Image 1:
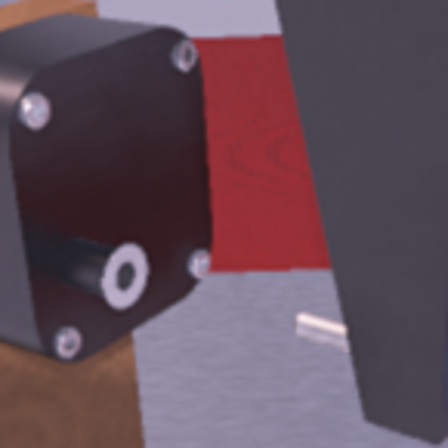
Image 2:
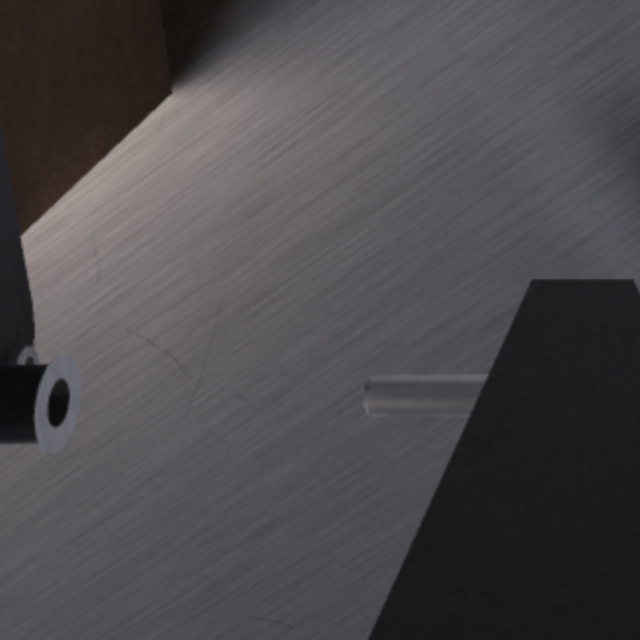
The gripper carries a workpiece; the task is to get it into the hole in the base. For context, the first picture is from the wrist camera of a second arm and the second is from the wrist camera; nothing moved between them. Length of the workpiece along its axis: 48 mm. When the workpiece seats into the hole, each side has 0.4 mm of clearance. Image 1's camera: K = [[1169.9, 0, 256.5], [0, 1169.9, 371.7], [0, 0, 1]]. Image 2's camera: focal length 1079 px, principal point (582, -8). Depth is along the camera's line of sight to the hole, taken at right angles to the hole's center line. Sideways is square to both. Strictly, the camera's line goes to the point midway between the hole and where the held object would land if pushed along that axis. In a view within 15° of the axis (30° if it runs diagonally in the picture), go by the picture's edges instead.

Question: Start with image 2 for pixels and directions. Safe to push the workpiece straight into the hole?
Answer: Yes. It's lined up and straight, so guide it straight in.
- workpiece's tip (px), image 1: (300, 323)
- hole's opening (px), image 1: (125, 276)
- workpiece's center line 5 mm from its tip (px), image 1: (331, 331)
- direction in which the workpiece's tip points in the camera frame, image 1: [-0.80, -0.26, 0.54]
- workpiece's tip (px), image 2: (366, 394)
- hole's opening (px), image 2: (58, 402)
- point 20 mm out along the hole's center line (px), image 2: (251, 396)
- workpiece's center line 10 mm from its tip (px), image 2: (463, 394)
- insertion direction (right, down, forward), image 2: [-1.00, 0.03, 0.01]
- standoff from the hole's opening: 32.0 mm
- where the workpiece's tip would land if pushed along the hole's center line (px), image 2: (57, 404)
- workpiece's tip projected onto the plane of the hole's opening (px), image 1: (125, 274)
